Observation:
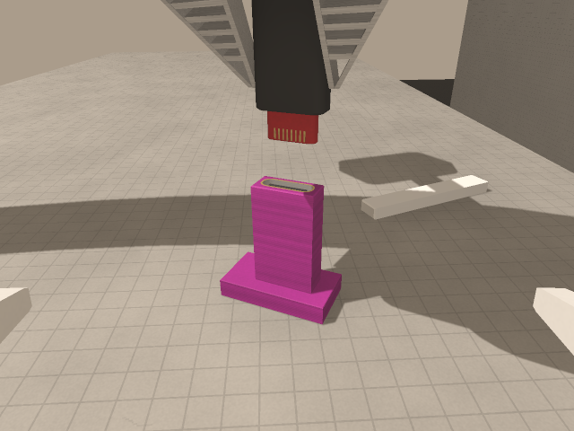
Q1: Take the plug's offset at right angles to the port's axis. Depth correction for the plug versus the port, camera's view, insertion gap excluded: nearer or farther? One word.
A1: nearer

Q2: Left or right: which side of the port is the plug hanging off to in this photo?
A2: right

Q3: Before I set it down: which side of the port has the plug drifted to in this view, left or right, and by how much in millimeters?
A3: Right, 1.7 millimeters

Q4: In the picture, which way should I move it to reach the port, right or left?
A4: left
